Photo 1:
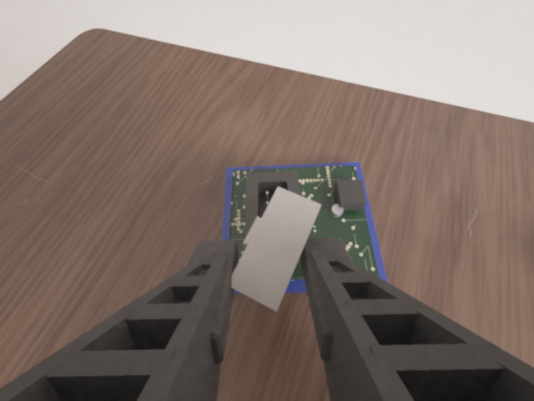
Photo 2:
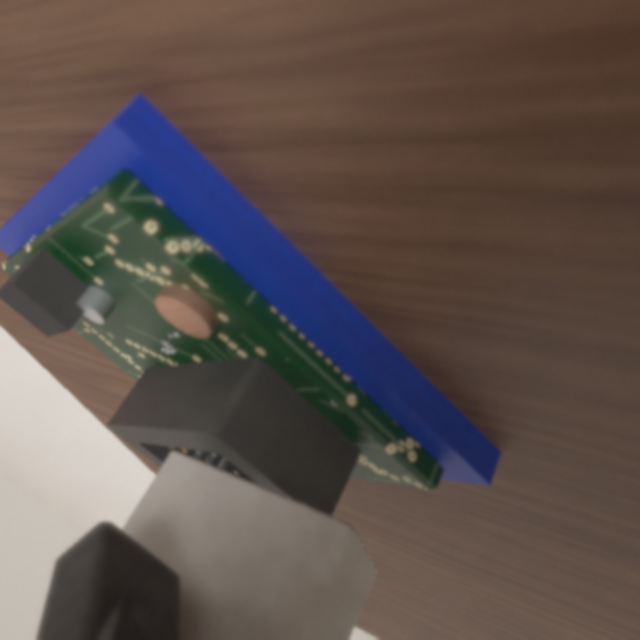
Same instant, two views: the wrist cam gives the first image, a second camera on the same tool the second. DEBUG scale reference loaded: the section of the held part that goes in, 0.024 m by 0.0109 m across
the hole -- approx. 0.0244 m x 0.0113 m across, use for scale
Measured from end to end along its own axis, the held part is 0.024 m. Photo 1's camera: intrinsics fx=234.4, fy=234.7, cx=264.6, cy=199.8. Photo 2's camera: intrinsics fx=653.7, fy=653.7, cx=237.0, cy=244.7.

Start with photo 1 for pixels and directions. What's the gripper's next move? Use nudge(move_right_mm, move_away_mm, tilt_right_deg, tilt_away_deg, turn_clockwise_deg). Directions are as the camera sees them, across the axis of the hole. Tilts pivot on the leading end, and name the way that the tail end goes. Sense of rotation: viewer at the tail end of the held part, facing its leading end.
nudge(0.1, 17.9, -2, 2, -27)
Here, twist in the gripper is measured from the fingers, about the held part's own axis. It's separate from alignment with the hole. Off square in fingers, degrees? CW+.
+27°
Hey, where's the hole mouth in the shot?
[273, 211]
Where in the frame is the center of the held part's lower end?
[275, 260]
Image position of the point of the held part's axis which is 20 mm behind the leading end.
[276, 245]
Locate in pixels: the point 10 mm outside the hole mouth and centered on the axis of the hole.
[272, 199]
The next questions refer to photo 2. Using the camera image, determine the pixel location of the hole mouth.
[203, 471]
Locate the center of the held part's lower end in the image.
[269, 506]
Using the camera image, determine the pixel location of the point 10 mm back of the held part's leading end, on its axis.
[223, 594]
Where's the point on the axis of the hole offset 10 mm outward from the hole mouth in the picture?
[162, 540]
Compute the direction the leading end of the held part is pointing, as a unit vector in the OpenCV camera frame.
[0.50, -0.70, 0.52]
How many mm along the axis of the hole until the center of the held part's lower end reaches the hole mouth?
3 mm
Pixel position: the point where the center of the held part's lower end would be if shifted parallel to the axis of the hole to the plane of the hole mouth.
[280, 485]
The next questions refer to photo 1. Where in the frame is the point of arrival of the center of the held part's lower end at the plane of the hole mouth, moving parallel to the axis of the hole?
[275, 262]
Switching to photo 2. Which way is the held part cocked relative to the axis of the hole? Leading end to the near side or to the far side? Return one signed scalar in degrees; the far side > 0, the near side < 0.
2
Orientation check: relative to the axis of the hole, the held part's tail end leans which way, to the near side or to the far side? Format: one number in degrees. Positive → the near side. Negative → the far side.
2
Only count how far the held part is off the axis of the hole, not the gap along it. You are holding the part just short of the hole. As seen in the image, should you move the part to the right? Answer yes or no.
No
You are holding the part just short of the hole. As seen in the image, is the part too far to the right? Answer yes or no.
Yes
